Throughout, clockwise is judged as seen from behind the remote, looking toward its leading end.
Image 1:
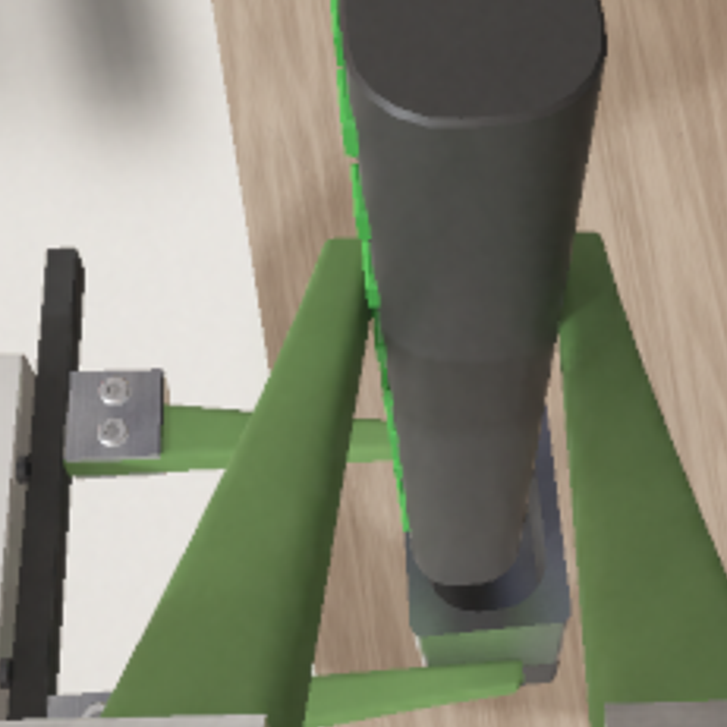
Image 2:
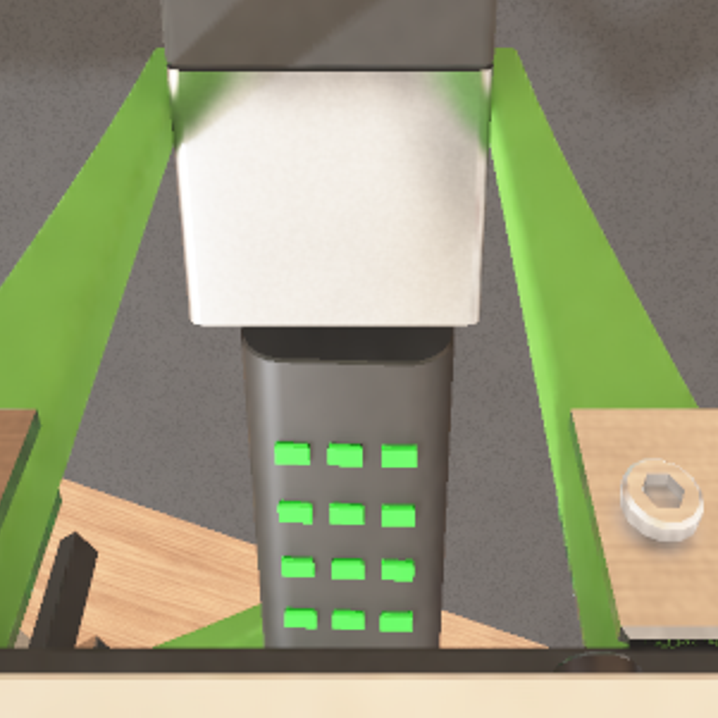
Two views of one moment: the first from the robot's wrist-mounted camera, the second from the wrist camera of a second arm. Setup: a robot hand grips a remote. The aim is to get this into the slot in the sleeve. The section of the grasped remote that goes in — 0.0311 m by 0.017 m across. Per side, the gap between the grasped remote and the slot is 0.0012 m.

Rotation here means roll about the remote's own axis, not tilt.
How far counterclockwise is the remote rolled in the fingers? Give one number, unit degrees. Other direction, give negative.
6
